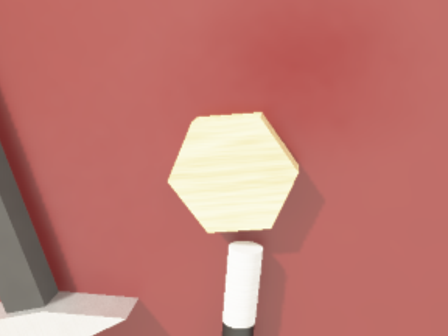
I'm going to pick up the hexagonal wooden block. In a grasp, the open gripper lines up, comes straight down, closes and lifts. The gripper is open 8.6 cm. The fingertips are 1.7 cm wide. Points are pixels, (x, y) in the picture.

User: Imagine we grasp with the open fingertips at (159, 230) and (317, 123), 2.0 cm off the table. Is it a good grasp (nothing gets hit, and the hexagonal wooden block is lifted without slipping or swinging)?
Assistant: No
